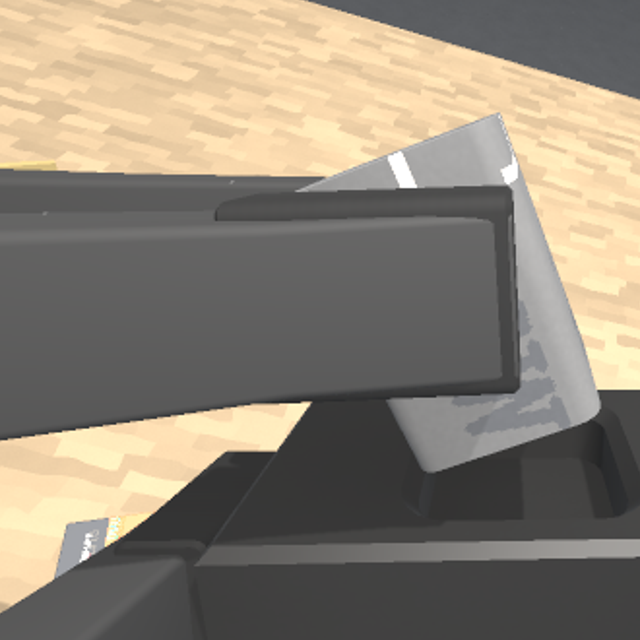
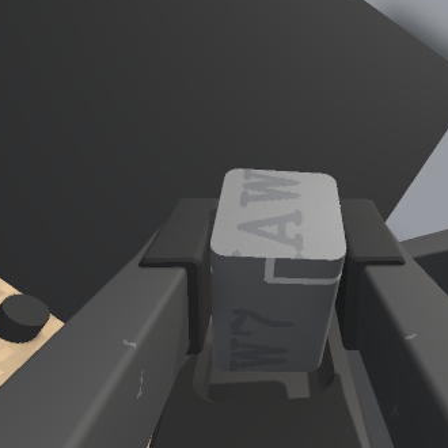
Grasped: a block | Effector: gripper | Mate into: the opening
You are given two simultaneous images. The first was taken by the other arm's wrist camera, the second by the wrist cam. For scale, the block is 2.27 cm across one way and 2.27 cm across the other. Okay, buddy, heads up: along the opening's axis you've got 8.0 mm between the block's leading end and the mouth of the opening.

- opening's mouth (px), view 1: (522, 448)
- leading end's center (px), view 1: (510, 398)
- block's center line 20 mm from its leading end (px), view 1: (451, 261)
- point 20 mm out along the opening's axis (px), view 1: (525, 310)
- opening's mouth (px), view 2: (265, 345)
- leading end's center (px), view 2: (269, 319)
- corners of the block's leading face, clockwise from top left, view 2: (225, 275), (316, 278), (322, 372), (210, 371)
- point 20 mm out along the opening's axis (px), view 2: (267, 266)
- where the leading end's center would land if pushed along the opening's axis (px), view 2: (269, 351)
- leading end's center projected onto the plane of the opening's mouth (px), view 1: (509, 452)

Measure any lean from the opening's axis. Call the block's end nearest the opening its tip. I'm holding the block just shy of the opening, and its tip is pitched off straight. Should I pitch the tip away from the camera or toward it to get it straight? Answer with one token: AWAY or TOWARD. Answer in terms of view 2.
TOWARD

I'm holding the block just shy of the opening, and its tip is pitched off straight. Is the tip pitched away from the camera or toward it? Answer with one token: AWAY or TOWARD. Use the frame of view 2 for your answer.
AWAY

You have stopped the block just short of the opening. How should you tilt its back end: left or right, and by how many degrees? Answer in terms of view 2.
Left, 3°

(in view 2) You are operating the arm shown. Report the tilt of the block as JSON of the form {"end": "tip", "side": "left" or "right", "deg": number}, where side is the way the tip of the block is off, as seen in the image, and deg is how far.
{"end": "tip", "side": "left", "deg": 3}

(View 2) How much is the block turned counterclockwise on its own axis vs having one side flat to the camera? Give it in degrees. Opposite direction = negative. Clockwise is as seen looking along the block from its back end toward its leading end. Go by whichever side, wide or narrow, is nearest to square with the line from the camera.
3

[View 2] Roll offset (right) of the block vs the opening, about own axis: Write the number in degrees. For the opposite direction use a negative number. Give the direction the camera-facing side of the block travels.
-1

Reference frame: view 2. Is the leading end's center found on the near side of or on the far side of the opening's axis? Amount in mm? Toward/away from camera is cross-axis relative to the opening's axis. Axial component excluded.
1.8 mm to the near side

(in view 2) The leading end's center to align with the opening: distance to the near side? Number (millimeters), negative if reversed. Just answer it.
-1.8

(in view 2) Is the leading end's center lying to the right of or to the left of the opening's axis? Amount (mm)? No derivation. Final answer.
0.8 mm right

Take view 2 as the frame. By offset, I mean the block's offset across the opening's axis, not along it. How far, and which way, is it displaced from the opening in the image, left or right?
0.8 mm right
